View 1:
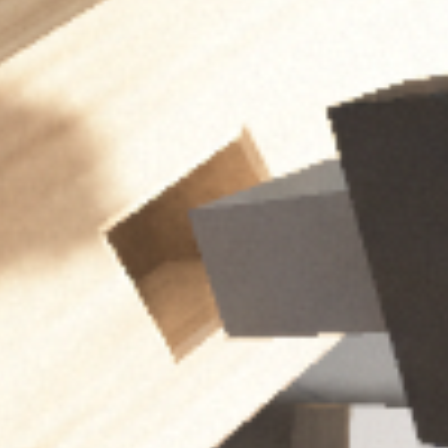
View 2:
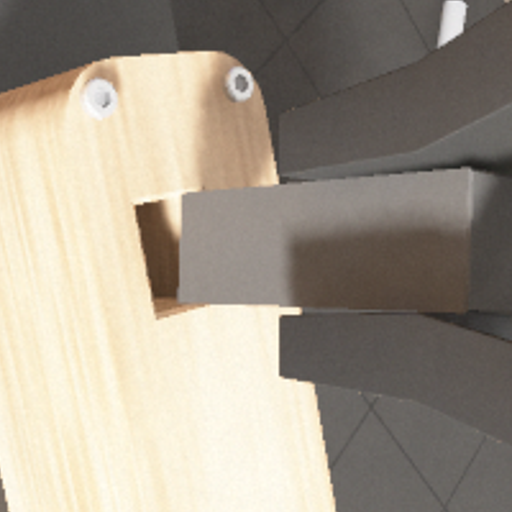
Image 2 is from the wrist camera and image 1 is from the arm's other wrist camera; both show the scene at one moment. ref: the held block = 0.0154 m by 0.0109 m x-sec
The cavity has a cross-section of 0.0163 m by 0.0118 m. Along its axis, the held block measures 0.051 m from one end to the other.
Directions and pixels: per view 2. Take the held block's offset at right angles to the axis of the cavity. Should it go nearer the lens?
No
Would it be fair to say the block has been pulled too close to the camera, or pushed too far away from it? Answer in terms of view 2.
pulled
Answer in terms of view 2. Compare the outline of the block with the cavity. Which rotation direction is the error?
Clockwise
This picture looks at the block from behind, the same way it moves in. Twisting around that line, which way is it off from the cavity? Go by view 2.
Clockwise.
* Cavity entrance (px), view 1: [210, 242]
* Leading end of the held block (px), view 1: [274, 247]
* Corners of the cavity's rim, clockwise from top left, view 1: [108, 232], [242, 136], [303, 251], [176, 352]
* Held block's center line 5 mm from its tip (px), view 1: [314, 243]
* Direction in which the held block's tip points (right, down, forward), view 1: [-0.72, 0.02, 0.69]
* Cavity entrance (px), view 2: [180, 251]
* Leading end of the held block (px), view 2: [208, 250]
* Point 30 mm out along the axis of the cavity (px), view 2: [317, 240]
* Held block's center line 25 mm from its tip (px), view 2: [330, 247]
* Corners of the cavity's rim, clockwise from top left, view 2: [137, 204], [200, 192], [220, 296], [158, 313]
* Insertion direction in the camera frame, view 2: [-0.70, -0.01, 0.72]
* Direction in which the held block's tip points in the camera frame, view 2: [-0.70, -0.04, 0.71]
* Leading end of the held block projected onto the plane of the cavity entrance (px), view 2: [175, 253]
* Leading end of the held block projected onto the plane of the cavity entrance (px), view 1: [215, 252]
